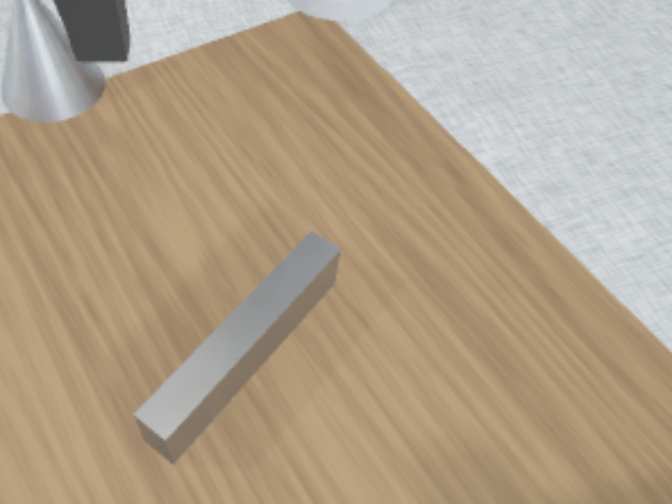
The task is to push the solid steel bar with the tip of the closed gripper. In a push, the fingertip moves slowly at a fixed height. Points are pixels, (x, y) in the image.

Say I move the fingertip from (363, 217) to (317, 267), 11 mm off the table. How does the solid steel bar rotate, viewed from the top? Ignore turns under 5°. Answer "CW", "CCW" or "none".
none
